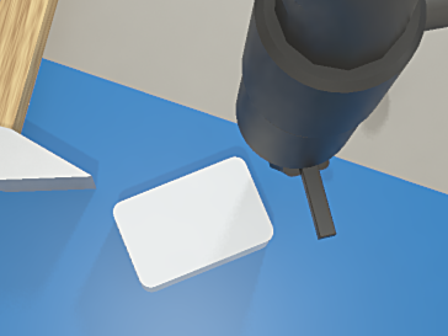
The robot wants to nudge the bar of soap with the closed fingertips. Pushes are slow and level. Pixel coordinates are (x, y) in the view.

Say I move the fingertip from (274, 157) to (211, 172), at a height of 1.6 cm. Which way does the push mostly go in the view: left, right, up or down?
left

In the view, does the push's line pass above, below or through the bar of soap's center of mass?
Above it

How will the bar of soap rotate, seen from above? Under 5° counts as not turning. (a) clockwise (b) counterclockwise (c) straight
b
